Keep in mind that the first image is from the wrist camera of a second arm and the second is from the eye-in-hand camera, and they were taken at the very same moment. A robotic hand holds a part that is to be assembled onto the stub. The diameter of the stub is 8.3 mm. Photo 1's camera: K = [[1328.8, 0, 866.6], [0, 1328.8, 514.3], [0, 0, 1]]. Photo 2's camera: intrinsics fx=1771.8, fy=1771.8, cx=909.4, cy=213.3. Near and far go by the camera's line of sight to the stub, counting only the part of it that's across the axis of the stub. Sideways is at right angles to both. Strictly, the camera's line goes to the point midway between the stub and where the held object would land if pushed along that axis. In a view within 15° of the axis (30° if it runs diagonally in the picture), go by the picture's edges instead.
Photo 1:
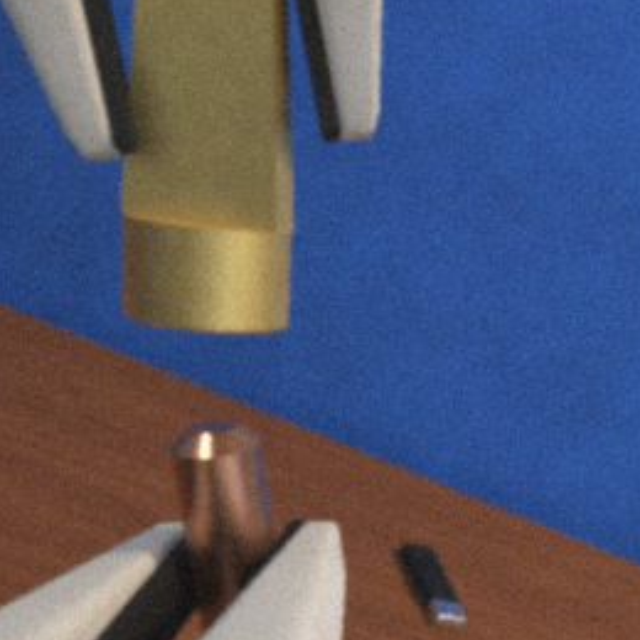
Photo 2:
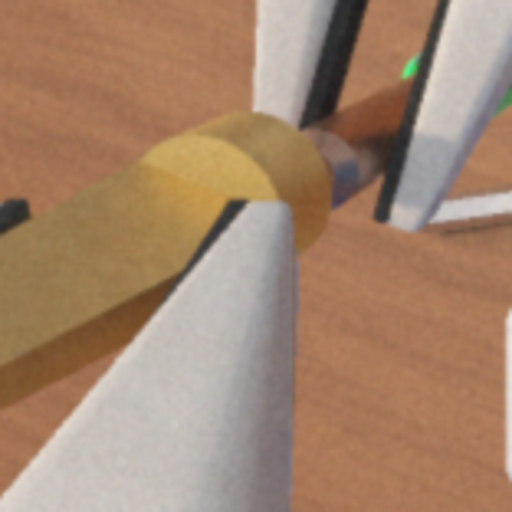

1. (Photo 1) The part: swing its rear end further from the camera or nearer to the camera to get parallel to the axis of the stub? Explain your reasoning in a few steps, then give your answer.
If it were straight, the part would be seen about 78° from end-on
It's seen about 81° from end-on
Its rear end leans 81 - 78 = 3° further from the camera, so its leading end points nearer to the camera
=> nearer
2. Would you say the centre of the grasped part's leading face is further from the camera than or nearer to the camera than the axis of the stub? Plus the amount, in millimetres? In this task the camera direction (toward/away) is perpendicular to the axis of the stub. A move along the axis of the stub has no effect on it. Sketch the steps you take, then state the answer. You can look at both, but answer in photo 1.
Photo 1: leading end at (207, 321), stub at (212, 427)
Photo 2: leading end at (259, 186), stub at (310, 174)
Let g be the gap along the axis, d the offset away from photo 1's camera, and s the offset to the right in photo 1
s ≈ 1.1 mm
In photo 1 it looks 10.2 mm out along the axis: 0.96 g + 0.28 d = 10.2
In photo 2 it looks -1.5 mm across the axis (down is positive): 0.88 d - 0.47 s = -1.5
Solving: g = 11.0 mm, d = -1.1 mm
=> nearer, 1.1 mm
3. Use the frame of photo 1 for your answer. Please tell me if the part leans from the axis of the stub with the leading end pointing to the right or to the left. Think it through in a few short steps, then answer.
Leading end at (207, 321)
20 mm back along its center line: (211, 108)
If it were straight, that would be at (172, 106)
The difference has a component of 38.9 px to the right
At about 11.97 px/mm, that's 38.9 / 11.97 = 3.2 mm
Its rear end leans asin(3.2 / 20) = 9° that way, so its leading end points to the left
=> left
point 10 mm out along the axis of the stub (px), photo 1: (196, 329)
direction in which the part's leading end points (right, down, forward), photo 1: [-0.14, 0.96, 0.24]
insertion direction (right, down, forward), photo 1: [-0.02, 0.93, 0.37]
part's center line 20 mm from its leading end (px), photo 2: (137, 251)
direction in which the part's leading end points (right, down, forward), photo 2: [0.15, -0.28, 0.95]
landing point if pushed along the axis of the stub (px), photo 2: (298, 164)
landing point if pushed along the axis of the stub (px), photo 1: (224, 429)
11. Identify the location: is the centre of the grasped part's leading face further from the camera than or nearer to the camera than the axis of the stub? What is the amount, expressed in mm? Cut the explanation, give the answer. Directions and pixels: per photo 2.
further, 0.5 mm
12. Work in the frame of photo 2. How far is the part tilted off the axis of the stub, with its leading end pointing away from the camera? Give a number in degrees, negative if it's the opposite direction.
-10
